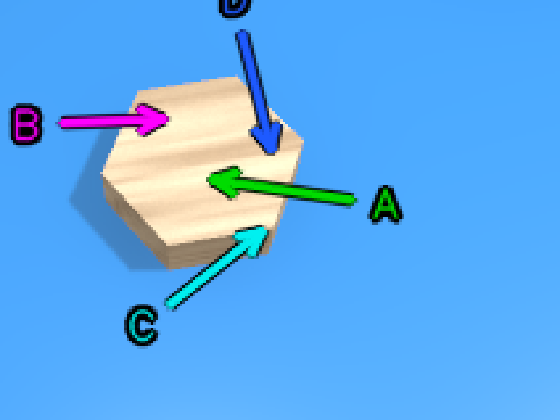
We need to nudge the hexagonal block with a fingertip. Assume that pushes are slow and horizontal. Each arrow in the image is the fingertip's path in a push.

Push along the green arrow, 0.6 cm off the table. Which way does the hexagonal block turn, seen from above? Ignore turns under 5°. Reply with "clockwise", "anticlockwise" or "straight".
straight

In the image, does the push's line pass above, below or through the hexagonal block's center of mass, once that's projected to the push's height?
Through it

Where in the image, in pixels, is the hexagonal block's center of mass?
[202, 171]

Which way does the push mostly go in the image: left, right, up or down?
left

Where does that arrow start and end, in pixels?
From [350, 200] to [213, 179]
